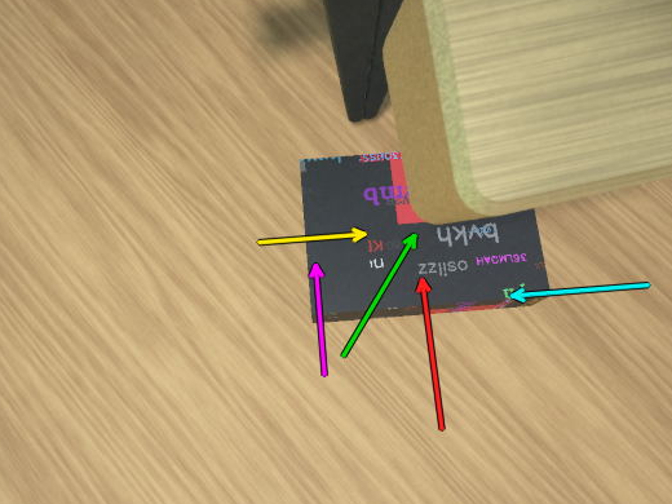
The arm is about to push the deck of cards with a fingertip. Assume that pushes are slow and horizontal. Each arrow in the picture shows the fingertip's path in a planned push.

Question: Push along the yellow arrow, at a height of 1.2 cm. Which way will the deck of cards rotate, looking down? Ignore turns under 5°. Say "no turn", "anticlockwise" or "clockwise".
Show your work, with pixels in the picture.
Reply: The push goes from (259, 242) to (364, 234).
In the picture, it goes mostly right.
The center of mass is at (416, 233). Projected to the push's height, it's at (418, 229).
The push's line passes through the center of mass.
Pushing right, through the center of mass, slides it with almost no turn.
Answer: no turn
